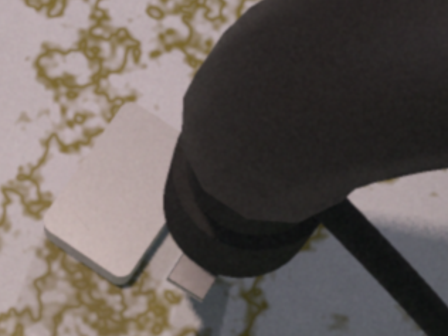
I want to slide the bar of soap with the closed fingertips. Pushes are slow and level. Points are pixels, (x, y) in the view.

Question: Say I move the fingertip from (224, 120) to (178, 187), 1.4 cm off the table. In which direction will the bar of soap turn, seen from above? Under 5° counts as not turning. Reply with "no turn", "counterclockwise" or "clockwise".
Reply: clockwise
